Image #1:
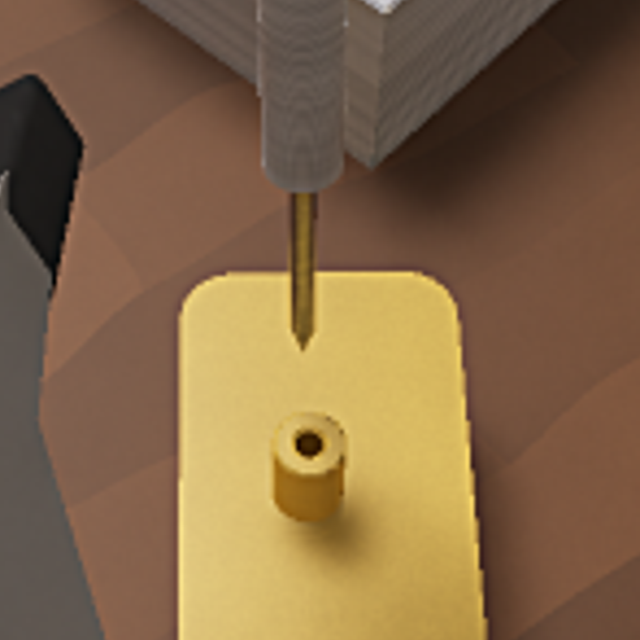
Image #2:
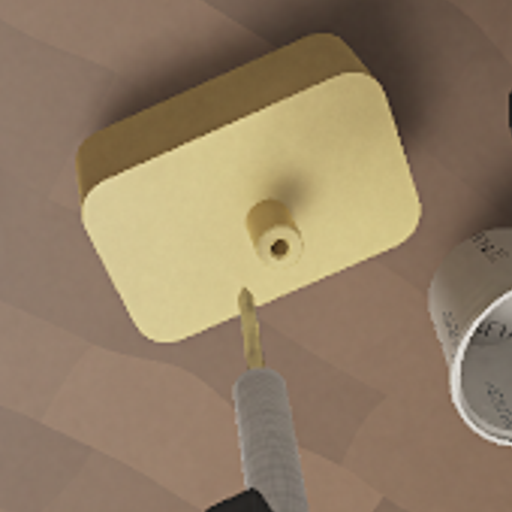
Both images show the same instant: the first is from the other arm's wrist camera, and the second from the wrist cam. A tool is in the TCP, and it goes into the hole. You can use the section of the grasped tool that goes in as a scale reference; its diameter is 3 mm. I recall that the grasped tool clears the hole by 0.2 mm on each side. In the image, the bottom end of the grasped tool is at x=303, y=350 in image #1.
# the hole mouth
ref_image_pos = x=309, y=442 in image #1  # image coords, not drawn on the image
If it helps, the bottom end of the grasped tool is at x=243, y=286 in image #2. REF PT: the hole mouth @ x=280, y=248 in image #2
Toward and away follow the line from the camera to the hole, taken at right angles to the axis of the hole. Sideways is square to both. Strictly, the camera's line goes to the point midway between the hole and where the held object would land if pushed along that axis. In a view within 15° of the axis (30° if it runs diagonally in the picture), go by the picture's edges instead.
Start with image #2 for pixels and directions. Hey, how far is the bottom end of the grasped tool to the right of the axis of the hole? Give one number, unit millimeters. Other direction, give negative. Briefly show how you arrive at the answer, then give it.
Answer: Tip at x=243, y=286, hole at x=280, y=248
Gap along the axis ≈ 6.8 mm
Pushed straight in, it lands at x=238, y=270
Its miss has a component of 47.7 px left
Scale that way ≈ 5.29 px/mm
Offset = 47.7 / 5.29 = 9.0 mm
Answer: -9.0

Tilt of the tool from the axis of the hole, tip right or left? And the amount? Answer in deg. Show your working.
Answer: Tip at x=243, y=286
50 mm back along its center line: x=269, y=451
If it were straight, that would be at x=297, y=434
The difference has a component of 32.8 px left
At about 6.58 px/mm, that's 32.8 / 6.58 = 5.0 mm
Its back end leans asin(5.0 / 50) = 6° that way, so its tip points right
Answer: 6° right

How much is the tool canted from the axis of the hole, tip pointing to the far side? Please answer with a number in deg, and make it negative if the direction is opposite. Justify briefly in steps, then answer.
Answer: Tip at x=243, y=286
50 mm back along its center line: x=269, y=451
If it were straight, that would be at x=297, y=434
The difference has a component of 5.2 px to the far side
At about 5.38 px/mm, that's 5.2 / 5.38 = 1.0 mm
Its back end leans asin(1.0 / 50) = 1° that way, so its tip points to the near side
Answer: -1

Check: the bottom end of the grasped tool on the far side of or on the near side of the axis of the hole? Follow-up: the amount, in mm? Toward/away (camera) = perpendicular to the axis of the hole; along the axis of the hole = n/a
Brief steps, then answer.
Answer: Image #2: tip at x=243, y=286, hole at x=280, y=248
Image #1: tip at x=303, y=350, hole at x=309, y=442
Let g be the gap along the axis, d the offset away from image #2's camera, and s the offset to the right in image #2
s ≈ -9.0 mm
In image #2 it looks 3.5 mm out along the axis: 0.45 g + 0.89 d + 0.04 s = 3.5
In image #1 it looks -1.3 mm across the axis (right is positive): -1.0 d + 0.06 s = -1.3
Solving: g = 7.1 mm, d = 0.8 mm
Answer: 0.8 mm to the far side
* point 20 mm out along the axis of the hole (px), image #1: x=313, y=359
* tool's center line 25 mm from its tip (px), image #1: x=302, y=215
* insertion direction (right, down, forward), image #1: [0.02, 0.52, 0.86]
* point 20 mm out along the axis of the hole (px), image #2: x=302, y=296
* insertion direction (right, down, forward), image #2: [-0.17, -0.57, 0.80]
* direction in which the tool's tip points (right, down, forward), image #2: [-0.08, -0.62, 0.78]
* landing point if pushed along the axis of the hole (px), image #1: x=302, y=378
